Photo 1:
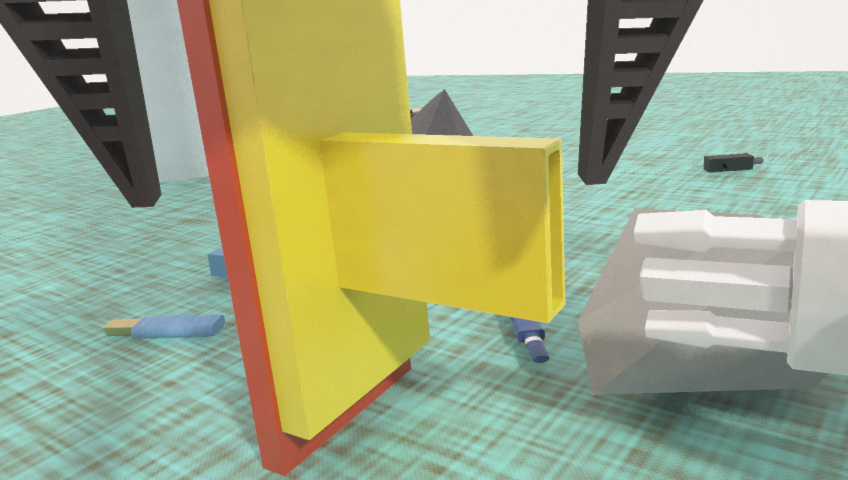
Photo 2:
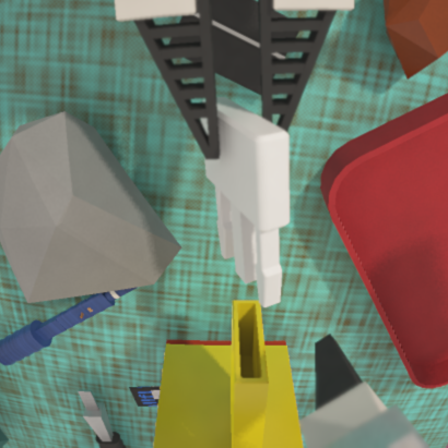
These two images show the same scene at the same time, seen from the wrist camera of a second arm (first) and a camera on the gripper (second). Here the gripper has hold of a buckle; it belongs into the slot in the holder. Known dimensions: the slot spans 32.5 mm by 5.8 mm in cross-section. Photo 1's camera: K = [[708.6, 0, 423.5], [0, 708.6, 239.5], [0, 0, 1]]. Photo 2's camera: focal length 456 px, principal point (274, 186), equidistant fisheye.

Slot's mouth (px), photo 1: (556, 232)
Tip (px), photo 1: (642, 278)
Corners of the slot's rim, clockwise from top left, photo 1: (548, 155), (559, 148), (563, 301), (552, 312)
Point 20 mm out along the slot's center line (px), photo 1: (658, 242)
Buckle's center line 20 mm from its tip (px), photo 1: (759, 287)
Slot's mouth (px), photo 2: (248, 337)
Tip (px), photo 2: (248, 276)
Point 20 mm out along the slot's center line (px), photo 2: (251, 284)
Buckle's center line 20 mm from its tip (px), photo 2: (244, 216)
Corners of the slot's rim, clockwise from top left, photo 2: (237, 302), (255, 302), (262, 378), (240, 378)
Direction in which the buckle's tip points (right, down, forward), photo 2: [0.02, 0.89, 0.45]
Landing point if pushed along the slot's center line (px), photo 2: (246, 320)
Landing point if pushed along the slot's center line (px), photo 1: (557, 267)

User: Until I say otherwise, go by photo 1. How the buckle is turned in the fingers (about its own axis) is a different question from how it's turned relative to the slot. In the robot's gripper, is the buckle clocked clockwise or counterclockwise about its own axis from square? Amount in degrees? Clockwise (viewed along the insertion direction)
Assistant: 24.2 deg counterclockwise

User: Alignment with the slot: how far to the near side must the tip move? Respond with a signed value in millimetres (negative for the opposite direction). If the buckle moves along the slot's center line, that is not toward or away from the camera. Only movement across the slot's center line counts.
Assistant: 3.1

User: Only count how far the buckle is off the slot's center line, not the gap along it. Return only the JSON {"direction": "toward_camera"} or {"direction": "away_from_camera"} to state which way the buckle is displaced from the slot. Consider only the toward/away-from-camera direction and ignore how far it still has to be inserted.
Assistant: {"direction": "away_from_camera"}

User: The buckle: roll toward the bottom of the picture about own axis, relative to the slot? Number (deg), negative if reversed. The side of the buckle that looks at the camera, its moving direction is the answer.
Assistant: 23.7

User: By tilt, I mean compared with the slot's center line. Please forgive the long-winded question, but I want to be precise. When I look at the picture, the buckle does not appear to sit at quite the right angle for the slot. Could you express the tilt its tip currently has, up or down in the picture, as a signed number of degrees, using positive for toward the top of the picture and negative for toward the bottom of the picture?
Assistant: -3.1°

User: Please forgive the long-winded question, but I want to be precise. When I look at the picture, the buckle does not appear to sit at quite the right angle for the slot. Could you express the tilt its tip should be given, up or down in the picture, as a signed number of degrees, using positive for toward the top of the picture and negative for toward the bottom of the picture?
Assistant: +3.1°

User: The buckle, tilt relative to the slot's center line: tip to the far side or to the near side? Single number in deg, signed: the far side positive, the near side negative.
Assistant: -4.6

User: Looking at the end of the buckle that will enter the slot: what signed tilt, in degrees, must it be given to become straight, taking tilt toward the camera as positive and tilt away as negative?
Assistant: -4.6°
